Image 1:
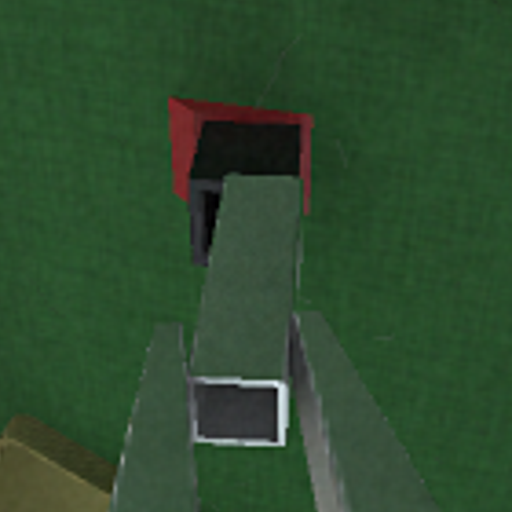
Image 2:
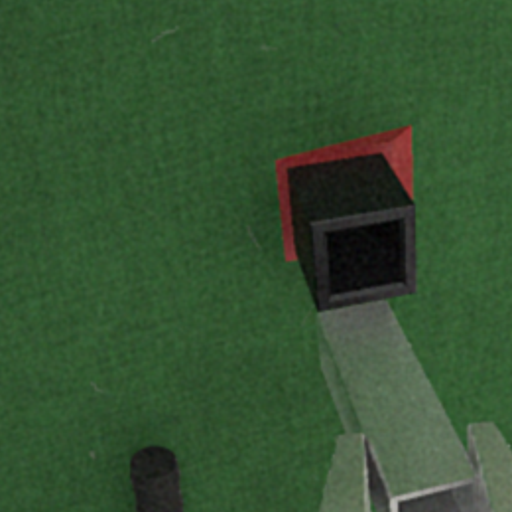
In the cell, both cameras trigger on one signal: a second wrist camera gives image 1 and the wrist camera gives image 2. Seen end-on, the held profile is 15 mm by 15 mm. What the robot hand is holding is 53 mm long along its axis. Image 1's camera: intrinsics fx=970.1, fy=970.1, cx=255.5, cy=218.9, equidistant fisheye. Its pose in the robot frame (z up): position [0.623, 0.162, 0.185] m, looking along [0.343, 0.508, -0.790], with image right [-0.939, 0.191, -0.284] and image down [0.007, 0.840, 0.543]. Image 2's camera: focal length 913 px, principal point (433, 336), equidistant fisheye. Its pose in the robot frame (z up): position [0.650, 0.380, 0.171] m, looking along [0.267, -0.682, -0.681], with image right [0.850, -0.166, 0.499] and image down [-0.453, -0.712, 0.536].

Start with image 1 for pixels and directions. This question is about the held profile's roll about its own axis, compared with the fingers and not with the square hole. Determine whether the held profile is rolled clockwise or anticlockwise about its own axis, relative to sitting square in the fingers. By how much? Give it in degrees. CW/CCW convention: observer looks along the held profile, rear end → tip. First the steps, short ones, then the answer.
Across its tip, its midline runs from (226, 206) to (303, 209)
Square in the fingers, that would run from (226, 206) to (303, 209)
So it's rolled about 0°
=> 0 degrees

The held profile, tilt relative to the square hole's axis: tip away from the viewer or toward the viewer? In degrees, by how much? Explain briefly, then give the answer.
If it were straight, the held profile would be seen about 34° from end-on
It's seen about 36° from end-on
Its rear end leans 36 - 34 = 2° away from the viewer, so its tip points toward the viewer
=> 2 degrees toward

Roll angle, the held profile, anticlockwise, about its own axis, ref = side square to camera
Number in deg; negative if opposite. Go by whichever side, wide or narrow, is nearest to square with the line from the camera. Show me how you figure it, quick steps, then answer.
Across its tip, its midline runs from (226, 206) to (303, 209)
Square to the camera, that would run from (226, 202) to (303, 212)
So it's rolled about 7° anticlockwise
=> 7

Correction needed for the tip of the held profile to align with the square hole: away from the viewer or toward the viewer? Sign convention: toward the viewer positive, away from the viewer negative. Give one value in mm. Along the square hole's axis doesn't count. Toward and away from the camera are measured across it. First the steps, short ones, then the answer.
Image 1: tip at (264, 207), square hole at (241, 227)
Image 2: tip at (354, 336), square hole at (365, 260)
Let g be the gap along the axis, d the offset away from image 1's camera, and s the offset to the right in image 1
s ≈ 3.9 mm
In image 1 it looks -4.4 mm out along the axis: 0.58 g + 0.82 d - 0.01 s = -4.4
In image 2 it looks 12.8 mm out along the axis: 0.58 g - 0.72 d - 0.37 s = 12.8
Solving: g = 9.6 mm, d = -12.1 mm
=> -12.1

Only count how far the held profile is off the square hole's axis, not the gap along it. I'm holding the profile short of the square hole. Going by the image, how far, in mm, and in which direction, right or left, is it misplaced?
3.9 mm, right

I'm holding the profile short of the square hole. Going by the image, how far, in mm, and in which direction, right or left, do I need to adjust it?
3.9 mm, left
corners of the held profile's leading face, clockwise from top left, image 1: (224, 174), (303, 176), (302, 239), (227, 236)
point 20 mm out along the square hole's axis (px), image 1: (231, 286)
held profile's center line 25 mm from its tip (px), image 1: (253, 292)
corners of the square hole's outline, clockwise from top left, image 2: (326, 235), (401, 221), (402, 284), (331, 298)
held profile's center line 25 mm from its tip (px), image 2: (387, 412)
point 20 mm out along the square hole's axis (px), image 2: (393, 315)
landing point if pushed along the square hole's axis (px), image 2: (343, 310)
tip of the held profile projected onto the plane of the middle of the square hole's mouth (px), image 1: (268, 181)

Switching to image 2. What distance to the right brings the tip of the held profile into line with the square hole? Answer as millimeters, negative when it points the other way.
8.7

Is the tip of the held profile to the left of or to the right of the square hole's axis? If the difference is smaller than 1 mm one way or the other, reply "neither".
left
